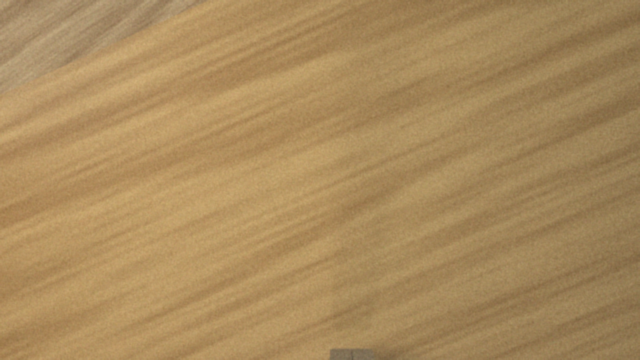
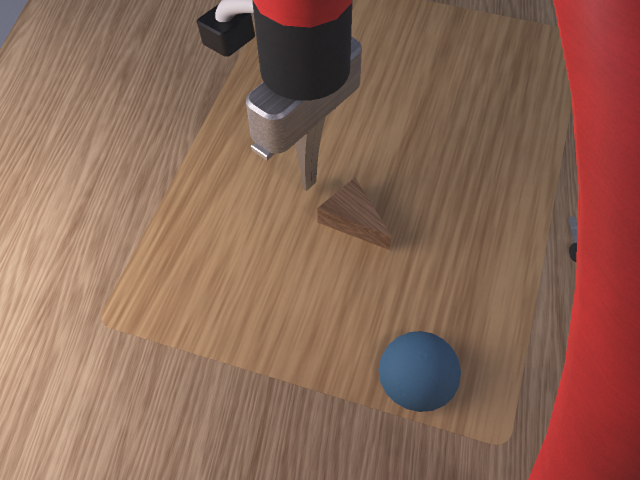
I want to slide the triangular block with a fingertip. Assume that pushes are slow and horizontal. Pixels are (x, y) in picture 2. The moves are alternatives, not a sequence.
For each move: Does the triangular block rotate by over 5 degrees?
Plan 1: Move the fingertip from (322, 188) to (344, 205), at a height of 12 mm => No.
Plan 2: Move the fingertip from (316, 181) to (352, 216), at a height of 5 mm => No.
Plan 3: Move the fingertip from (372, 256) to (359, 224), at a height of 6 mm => Yes.
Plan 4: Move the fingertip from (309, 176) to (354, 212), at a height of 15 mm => No.
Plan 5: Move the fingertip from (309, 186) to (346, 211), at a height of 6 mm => No.
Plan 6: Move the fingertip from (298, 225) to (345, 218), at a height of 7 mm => Yes.
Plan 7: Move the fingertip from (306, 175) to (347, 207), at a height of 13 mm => No.
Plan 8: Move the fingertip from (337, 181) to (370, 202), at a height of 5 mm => Yes.
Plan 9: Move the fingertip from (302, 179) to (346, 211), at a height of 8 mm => No.
